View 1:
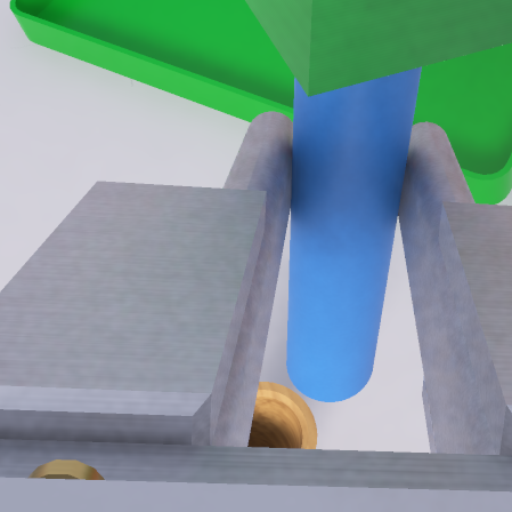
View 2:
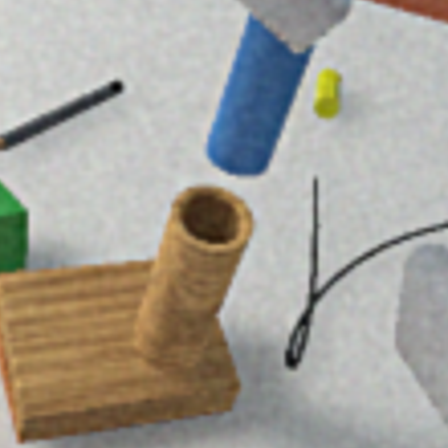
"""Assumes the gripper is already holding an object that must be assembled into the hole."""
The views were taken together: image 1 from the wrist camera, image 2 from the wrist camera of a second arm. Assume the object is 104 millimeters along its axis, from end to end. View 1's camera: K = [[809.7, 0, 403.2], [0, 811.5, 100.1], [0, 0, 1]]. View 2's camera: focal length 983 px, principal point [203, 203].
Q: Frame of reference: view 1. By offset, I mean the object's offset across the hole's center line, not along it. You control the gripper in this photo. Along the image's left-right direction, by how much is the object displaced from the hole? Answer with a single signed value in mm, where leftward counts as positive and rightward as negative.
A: -7.6 mm
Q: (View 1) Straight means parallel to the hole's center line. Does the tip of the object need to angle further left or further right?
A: Further left
